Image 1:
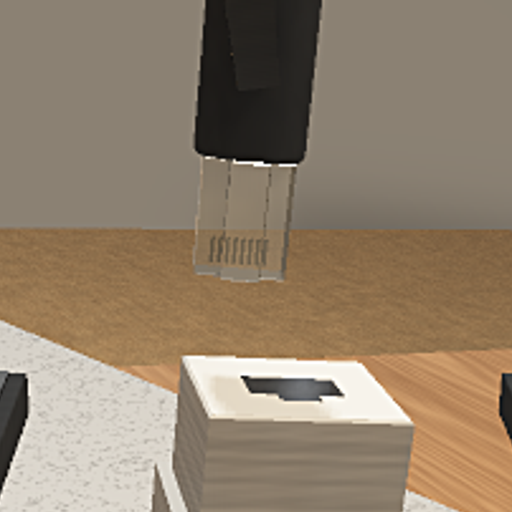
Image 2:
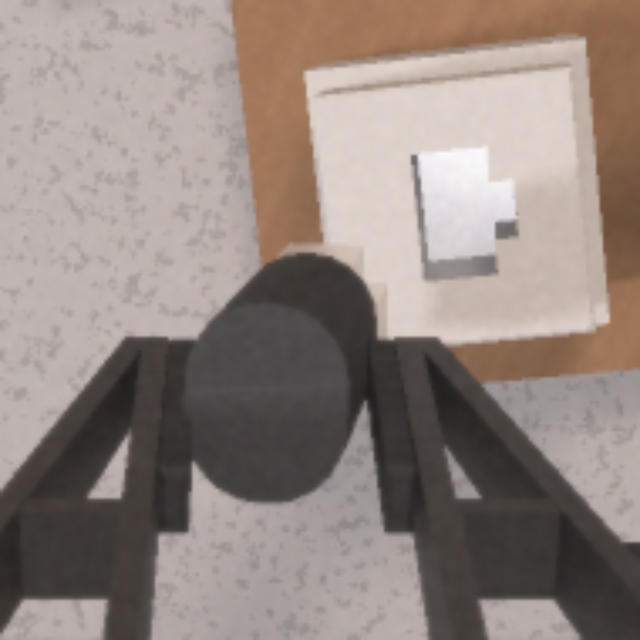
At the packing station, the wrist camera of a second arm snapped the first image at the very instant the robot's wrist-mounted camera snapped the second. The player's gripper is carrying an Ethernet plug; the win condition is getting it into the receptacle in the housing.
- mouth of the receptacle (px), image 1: (292, 386)
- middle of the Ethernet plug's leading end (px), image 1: (238, 272)
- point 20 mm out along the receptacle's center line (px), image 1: (310, 228)
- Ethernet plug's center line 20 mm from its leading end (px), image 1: (252, 116)
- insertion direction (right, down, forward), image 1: [-0.10, 0.95, 0.31]
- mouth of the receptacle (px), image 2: (454, 215)
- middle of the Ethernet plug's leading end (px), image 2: (325, 308)
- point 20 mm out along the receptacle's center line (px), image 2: (450, 241)
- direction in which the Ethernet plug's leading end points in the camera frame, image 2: [0.14, -0.19, 0.97]
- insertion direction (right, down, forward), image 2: [0.12, -0.19, 0.97]
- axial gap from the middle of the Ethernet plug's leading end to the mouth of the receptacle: 11.4 mm
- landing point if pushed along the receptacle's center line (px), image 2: (335, 290)
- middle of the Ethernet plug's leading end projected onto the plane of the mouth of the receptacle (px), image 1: (229, 356)

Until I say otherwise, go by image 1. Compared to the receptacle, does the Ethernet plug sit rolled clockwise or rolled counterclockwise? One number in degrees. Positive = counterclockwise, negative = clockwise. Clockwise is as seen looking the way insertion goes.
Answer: -7.6

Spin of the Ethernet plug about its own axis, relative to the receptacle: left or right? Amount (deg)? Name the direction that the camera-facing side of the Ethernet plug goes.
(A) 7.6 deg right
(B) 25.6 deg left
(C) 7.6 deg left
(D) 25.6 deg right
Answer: C

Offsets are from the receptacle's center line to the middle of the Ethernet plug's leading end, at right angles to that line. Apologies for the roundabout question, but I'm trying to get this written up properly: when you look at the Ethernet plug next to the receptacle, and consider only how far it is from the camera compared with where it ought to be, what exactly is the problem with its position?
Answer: It's too far from the camera
